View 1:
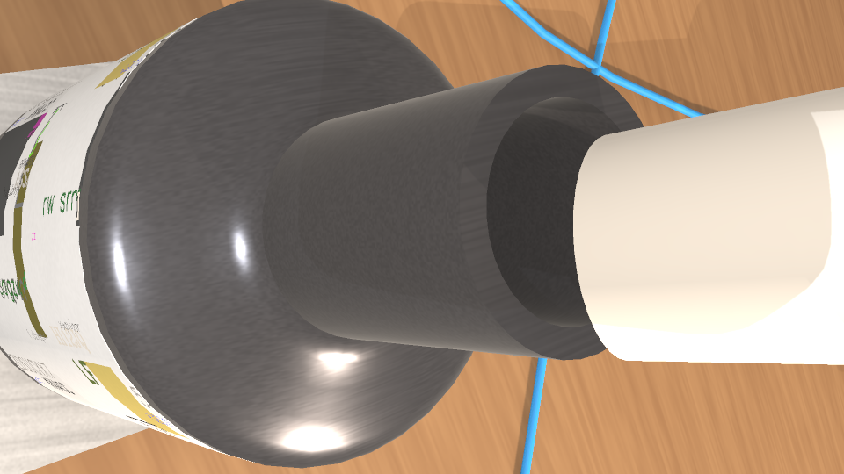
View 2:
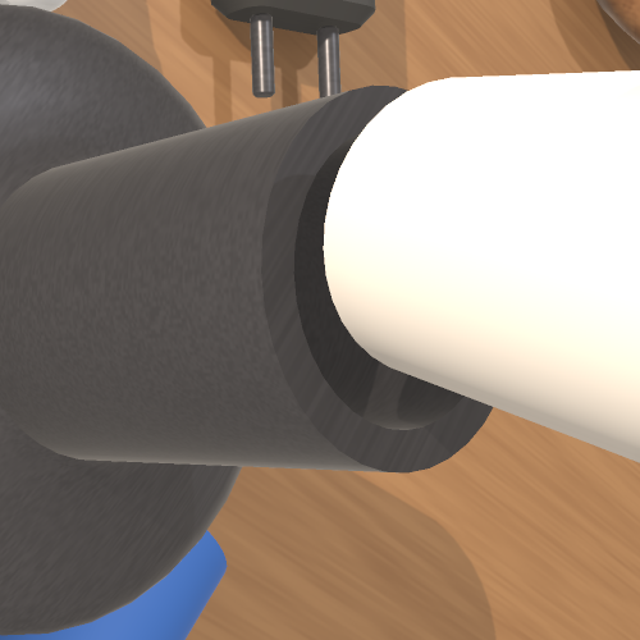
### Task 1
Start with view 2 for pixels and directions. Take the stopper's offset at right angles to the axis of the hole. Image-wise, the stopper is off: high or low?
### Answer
High

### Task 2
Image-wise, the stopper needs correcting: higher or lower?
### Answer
Lower

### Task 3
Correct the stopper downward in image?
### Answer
Yes

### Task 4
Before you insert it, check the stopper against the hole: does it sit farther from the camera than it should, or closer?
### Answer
Closer

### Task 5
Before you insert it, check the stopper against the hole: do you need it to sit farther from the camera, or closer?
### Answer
Farther

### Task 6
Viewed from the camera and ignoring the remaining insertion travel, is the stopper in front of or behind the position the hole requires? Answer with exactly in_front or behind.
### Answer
in_front

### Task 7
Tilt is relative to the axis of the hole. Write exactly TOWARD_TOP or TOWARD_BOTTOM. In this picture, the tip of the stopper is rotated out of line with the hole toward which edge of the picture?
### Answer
TOWARD_TOP

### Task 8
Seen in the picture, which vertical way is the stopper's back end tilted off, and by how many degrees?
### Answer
Down, 12°

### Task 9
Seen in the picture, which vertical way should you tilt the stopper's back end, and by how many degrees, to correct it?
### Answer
Up, 12°

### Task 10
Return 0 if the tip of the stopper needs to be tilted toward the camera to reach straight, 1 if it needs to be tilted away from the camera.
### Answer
0

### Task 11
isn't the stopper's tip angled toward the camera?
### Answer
no

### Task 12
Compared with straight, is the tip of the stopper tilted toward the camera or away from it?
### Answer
The tip is tilted 14° away from the camera.
